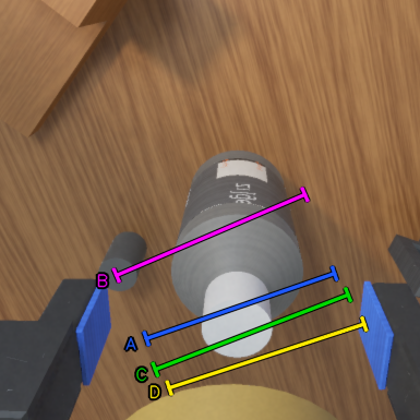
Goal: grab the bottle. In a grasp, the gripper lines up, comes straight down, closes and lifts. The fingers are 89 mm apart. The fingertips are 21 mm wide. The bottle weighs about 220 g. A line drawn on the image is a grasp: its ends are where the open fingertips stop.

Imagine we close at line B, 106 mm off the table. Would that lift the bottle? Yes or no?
No
